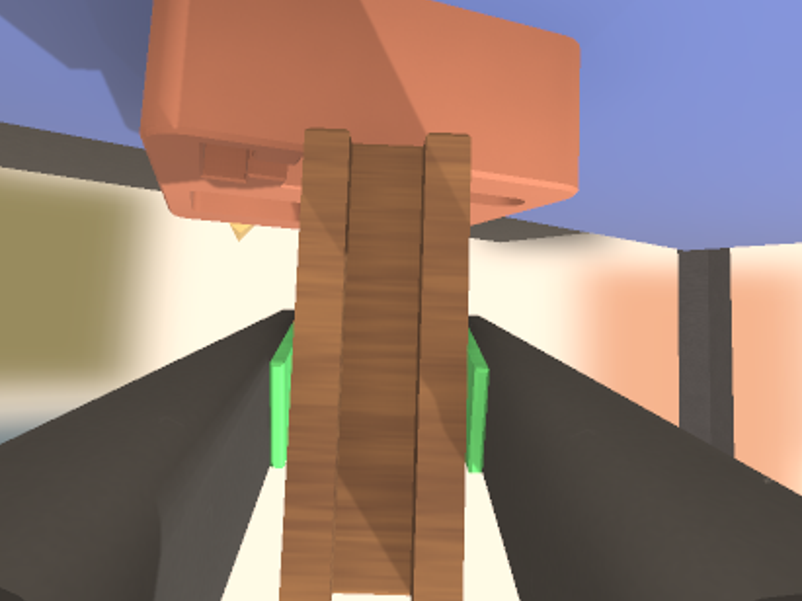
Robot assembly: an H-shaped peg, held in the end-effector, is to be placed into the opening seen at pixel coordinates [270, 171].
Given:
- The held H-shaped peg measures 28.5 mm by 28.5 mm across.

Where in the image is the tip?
(387, 153)

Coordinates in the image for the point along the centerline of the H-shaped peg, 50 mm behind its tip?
(377, 414)

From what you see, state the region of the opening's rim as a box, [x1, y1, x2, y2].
[202, 146, 347, 190]

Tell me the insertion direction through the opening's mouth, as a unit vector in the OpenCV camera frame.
[0.05, -0.99, 0.11]

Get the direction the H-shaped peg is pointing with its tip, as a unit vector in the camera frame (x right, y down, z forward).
[0.04, -0.99, 0.11]

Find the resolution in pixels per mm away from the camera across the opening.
1.1

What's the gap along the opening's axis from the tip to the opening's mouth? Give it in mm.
1.3 mm

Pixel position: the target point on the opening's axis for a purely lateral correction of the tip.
(270, 176)

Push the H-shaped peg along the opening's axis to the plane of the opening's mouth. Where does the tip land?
(387, 147)

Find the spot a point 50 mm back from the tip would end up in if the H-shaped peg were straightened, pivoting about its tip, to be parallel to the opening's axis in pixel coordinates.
(373, 413)

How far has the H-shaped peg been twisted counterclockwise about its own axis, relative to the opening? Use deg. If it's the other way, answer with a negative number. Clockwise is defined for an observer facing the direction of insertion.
19

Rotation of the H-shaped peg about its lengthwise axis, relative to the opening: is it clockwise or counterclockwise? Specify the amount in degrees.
counterclockwise, 19°

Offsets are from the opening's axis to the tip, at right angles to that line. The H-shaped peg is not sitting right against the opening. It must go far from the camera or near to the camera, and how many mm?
Far from the camera, by 27.5 mm.
